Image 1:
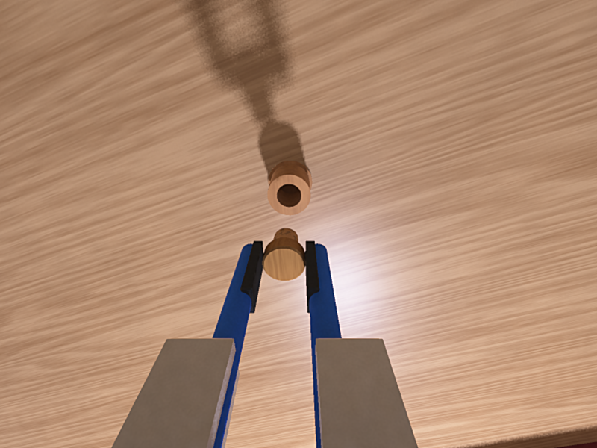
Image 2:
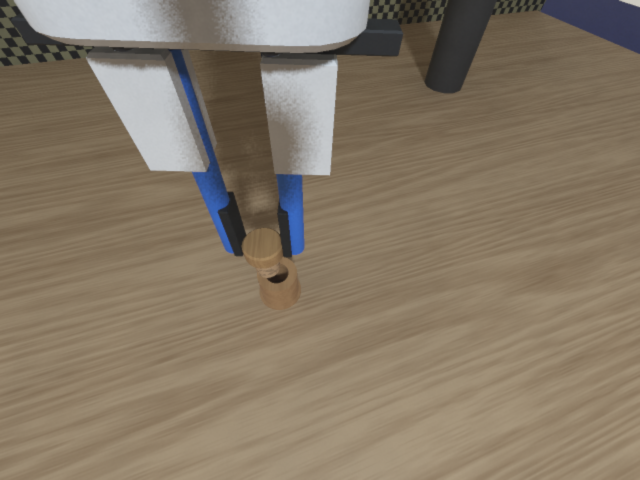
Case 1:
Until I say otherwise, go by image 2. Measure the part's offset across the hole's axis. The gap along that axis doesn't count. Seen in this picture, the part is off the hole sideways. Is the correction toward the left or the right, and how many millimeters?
Toward the right, 4.9 mm
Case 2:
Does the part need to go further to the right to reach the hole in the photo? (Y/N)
Y
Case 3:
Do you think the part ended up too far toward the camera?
Yes
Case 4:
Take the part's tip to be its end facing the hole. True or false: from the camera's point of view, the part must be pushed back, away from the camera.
True
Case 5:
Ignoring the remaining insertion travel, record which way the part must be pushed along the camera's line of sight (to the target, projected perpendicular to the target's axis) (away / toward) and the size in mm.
Away, 13.3 mm
